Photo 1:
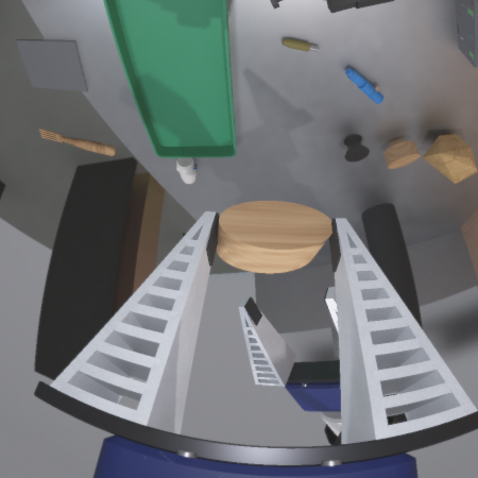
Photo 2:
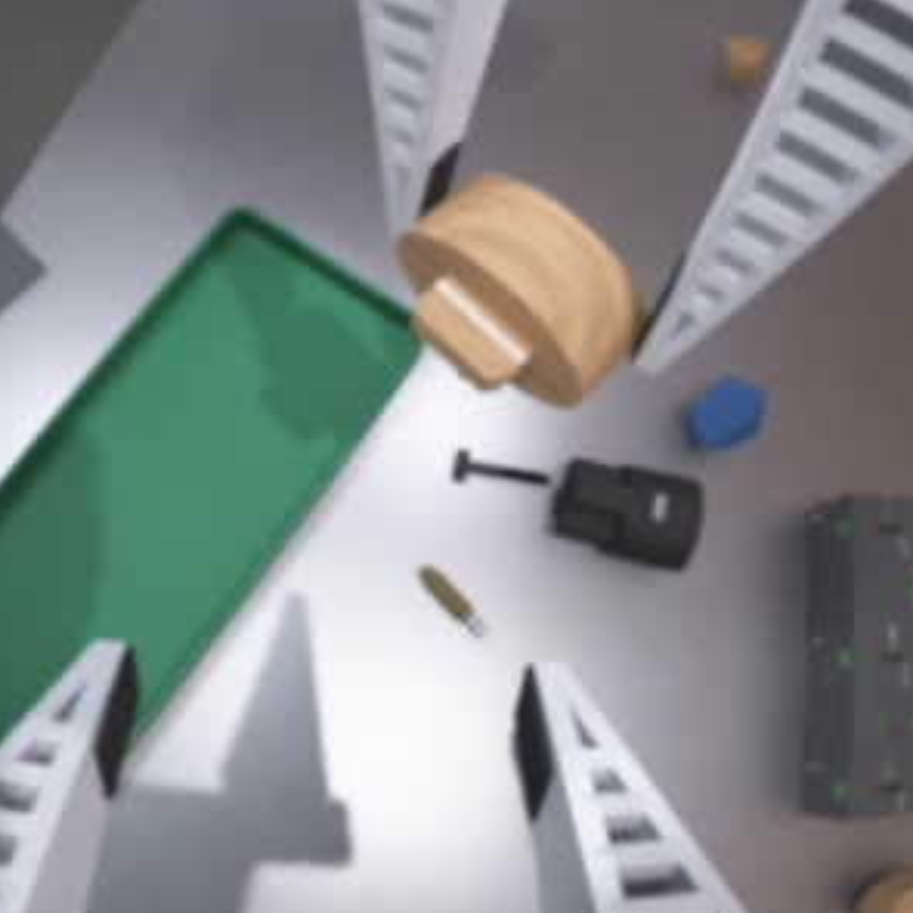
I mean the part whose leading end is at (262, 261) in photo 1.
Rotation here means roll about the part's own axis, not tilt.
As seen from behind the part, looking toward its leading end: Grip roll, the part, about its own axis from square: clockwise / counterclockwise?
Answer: counterclockwise

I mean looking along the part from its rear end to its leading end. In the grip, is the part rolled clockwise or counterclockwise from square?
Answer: counterclockwise

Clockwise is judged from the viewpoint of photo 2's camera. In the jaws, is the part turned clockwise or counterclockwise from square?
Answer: clockwise

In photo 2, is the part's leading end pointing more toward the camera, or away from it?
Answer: toward

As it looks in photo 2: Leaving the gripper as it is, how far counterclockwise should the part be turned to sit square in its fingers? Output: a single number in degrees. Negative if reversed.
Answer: 8
